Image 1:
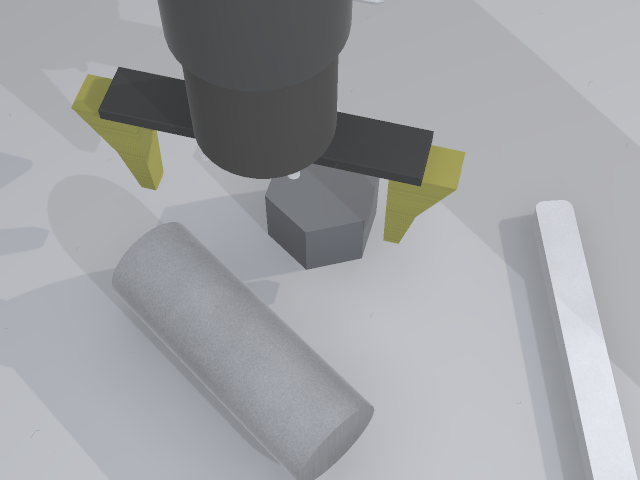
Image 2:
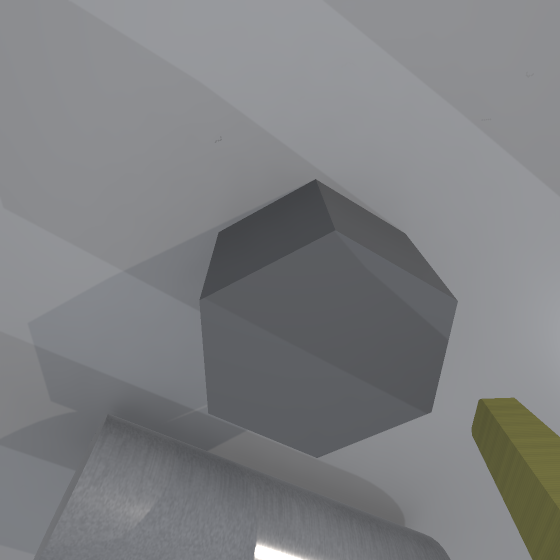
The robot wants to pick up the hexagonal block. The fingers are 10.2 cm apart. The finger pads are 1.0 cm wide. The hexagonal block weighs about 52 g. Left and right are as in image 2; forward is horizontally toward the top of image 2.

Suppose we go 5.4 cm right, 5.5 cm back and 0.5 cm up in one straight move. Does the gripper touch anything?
Yes.
